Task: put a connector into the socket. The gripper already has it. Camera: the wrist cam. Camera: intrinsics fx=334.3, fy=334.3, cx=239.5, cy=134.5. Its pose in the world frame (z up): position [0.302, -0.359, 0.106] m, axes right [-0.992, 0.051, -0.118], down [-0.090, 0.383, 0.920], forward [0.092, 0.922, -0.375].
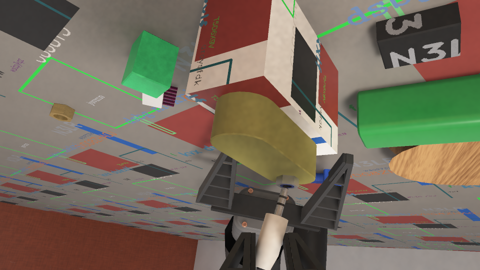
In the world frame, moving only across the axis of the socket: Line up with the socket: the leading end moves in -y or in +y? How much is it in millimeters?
-y, 2.0 mm
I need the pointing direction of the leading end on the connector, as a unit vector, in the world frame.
[-0.21, 0.00, -0.98]
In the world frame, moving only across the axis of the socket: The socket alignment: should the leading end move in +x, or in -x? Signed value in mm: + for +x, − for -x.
-0.5
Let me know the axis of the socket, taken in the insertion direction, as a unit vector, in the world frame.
[0.00, 0.00, -1.00]
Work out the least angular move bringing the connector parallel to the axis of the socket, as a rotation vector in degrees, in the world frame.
[0, -12, 0]
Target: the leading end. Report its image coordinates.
(285, 187)
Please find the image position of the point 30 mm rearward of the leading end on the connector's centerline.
(266, 253)
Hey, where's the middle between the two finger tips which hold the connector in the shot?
(269, 239)
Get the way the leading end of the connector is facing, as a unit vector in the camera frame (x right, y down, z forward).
[0.32, -0.88, 0.34]
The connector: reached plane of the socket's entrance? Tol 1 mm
Yes
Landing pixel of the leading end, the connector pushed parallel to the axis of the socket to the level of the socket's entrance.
(285, 187)
